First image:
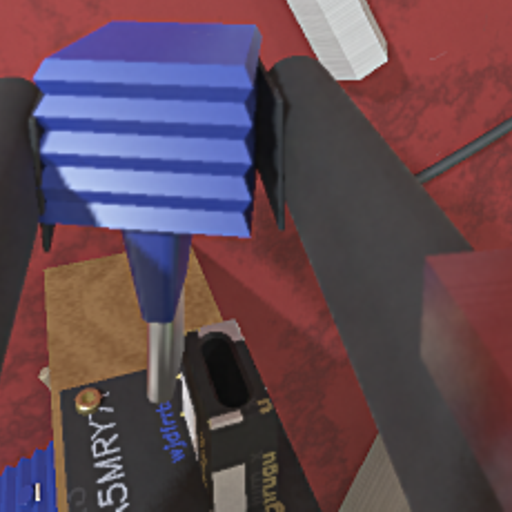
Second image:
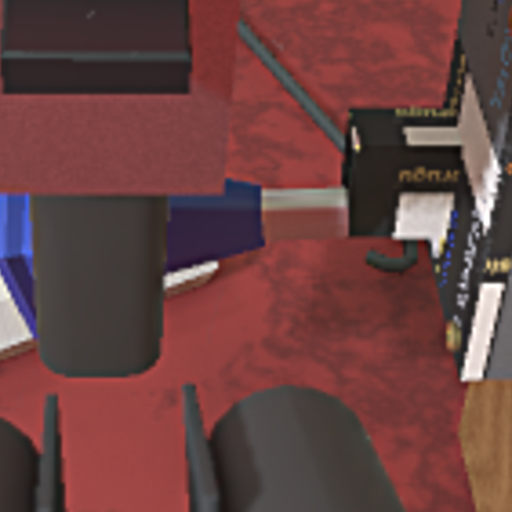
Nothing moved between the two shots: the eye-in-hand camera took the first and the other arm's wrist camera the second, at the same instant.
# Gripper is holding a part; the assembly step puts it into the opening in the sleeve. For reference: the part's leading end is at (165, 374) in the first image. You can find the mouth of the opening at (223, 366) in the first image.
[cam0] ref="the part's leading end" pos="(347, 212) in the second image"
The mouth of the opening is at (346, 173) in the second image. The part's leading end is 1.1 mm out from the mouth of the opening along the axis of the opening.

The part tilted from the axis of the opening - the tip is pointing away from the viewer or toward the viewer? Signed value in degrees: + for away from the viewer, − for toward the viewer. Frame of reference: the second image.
-8

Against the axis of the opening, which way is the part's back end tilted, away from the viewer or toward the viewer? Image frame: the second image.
away

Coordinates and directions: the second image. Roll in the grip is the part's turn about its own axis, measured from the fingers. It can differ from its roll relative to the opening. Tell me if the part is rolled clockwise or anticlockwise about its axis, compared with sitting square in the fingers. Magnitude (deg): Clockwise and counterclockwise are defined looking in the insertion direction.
clockwise, 12°

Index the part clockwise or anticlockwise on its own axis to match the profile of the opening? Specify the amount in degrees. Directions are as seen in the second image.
anticlockwise, 23°

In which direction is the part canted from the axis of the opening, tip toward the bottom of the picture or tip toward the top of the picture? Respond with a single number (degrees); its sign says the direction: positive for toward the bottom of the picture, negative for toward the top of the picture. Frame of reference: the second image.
-2

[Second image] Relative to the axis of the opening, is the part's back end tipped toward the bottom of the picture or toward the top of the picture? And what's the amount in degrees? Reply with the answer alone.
down, 2°

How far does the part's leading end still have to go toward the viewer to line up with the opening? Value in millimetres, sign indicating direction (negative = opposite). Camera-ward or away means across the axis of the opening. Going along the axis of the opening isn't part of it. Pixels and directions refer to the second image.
-8

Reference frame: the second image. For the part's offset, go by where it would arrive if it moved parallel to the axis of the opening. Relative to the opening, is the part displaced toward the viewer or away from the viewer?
Toward the viewer

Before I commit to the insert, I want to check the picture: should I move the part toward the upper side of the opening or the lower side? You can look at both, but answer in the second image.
Move it toward the upper side in the picture.

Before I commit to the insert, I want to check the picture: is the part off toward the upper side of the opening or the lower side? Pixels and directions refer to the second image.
It's off toward the lower side in the picture.

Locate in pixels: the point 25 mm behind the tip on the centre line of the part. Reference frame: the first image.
(165, 234)

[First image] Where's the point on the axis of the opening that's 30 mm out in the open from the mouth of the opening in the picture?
(217, 214)

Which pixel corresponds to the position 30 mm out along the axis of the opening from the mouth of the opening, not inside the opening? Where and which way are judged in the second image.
(179, 174)

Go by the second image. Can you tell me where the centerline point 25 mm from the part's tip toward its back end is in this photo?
(204, 218)

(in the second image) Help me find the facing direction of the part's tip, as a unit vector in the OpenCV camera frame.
[1.00, -0.04, -0.06]

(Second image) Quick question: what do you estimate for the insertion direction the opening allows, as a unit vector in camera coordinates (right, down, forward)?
[1.00, -0.01, 0.08]

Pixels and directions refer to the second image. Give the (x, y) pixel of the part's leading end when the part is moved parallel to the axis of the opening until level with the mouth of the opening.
(353, 212)

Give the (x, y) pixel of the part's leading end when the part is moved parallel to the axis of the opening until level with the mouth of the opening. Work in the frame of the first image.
(166, 379)
